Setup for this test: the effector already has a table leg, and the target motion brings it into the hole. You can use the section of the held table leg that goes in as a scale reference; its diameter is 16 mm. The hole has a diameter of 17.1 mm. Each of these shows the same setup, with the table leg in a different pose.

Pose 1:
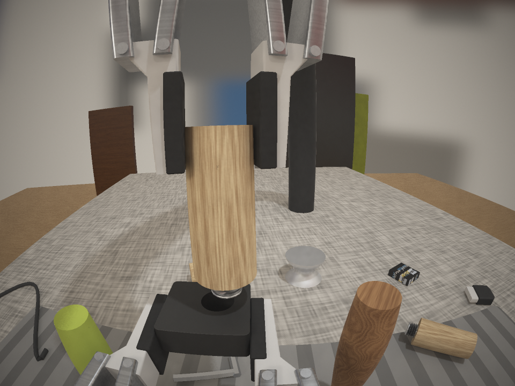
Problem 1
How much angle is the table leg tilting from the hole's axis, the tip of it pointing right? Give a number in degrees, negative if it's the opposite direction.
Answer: 0

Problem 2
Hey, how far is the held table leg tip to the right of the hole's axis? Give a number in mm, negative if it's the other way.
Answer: 5.1

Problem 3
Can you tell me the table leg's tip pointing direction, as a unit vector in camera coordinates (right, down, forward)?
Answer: [0.00, 0.96, 0.26]

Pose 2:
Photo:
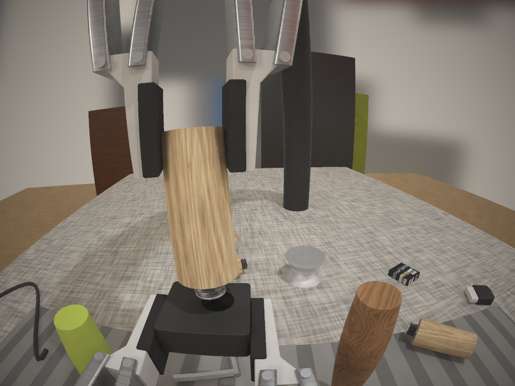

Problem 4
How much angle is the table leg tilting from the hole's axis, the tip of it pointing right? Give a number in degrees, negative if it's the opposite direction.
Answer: 2

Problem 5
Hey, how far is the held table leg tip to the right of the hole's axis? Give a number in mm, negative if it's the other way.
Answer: -2.9

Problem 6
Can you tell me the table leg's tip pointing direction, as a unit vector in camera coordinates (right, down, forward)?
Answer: [0.07, 0.98, 0.17]

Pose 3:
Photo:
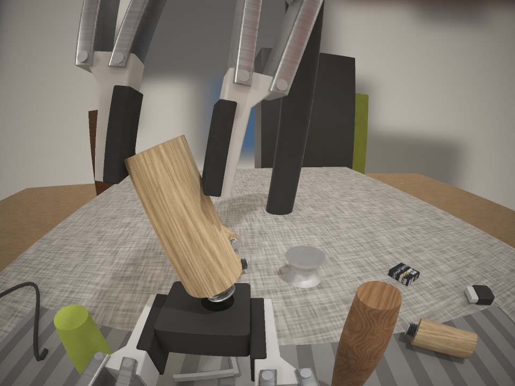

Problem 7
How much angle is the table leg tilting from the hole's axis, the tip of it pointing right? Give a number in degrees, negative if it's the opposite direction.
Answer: 18

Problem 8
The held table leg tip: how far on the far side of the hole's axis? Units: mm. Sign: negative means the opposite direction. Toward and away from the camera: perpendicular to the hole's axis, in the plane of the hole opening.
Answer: 2.5

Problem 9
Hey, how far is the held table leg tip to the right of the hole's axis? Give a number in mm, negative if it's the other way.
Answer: 2.4

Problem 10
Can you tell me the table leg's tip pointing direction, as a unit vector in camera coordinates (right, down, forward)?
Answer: [0.31, 0.89, 0.32]

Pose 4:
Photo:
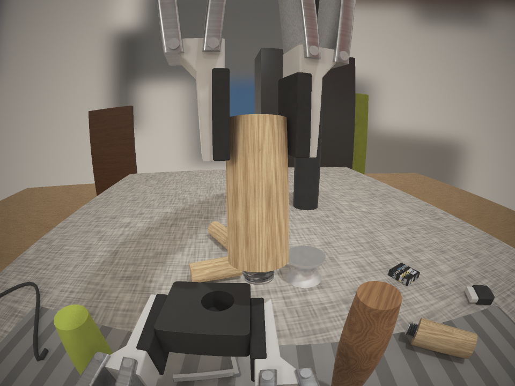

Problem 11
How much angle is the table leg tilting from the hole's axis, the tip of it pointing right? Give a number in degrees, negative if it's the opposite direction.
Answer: 0

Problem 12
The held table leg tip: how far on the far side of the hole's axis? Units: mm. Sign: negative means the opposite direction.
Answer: 4.9

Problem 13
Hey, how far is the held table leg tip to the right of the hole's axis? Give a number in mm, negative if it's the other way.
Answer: 21.6

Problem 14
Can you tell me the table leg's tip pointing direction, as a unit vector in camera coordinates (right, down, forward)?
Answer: [0.02, 0.99, 0.16]

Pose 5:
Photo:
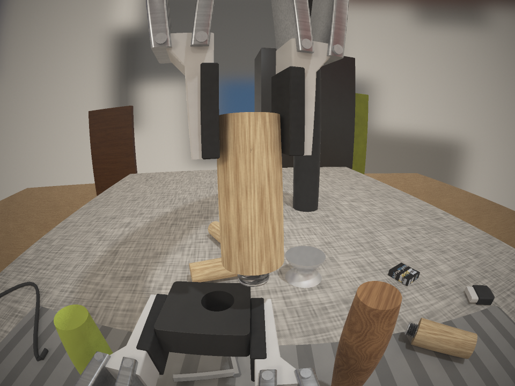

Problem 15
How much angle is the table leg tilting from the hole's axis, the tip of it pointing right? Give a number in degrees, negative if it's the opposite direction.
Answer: 1

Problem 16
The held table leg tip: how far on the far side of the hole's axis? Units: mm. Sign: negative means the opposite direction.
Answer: 2.4

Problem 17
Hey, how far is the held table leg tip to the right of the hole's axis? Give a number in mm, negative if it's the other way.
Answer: 18.8

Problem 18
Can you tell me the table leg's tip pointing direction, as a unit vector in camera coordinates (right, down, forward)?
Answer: [0.03, 0.98, 0.20]

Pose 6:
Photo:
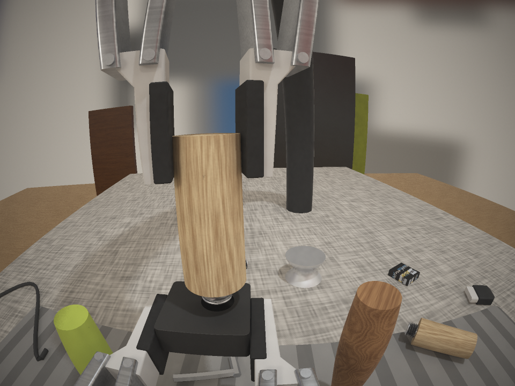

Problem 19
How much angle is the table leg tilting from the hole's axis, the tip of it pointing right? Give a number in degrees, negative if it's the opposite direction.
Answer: 0

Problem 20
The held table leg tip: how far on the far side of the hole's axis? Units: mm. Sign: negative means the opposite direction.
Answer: 0.0

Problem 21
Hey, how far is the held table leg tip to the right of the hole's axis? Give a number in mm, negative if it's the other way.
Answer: 0.0

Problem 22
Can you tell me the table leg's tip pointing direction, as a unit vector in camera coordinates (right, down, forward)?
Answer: [0.00, 0.96, 0.26]
